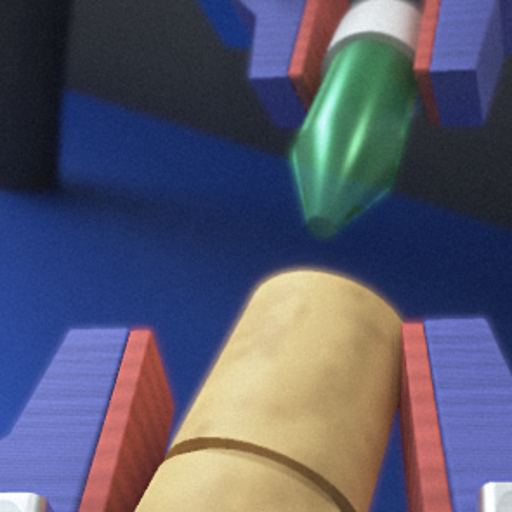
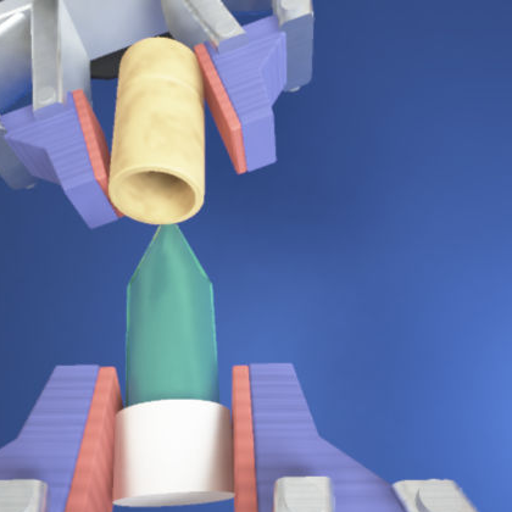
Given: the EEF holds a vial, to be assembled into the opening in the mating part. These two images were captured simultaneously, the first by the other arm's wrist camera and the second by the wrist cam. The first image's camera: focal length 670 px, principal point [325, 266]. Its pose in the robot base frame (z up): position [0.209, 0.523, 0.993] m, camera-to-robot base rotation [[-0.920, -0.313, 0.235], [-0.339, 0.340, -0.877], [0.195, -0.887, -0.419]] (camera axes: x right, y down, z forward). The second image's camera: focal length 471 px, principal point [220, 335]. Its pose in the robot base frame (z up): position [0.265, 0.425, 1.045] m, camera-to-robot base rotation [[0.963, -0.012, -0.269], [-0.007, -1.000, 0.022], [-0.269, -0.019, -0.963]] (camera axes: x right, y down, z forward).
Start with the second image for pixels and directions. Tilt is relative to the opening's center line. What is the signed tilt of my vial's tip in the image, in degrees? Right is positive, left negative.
-3°
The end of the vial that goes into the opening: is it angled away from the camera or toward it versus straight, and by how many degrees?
Away from the camera, 4°
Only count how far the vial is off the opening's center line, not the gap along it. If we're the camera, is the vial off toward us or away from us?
toward us
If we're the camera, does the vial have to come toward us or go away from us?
away from us
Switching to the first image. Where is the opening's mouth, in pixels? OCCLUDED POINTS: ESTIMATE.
[329, 333]
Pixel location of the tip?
[321, 227]
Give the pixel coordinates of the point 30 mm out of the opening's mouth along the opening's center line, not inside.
[386, 190]
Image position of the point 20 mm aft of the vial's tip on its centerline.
[352, 139]
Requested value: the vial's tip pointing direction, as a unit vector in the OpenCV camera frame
[-0.23, 0.69, -0.69]
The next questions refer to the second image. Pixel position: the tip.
[168, 228]
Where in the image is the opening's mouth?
[156, 197]
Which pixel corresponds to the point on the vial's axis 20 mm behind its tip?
[171, 322]
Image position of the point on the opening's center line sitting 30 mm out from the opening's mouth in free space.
[150, 328]
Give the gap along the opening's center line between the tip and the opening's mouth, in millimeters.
12.1
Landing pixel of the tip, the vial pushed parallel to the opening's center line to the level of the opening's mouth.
[170, 177]
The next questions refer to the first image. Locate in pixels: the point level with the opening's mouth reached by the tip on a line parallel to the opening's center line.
[289, 290]
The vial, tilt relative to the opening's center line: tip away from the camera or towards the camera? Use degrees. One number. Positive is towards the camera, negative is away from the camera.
-1
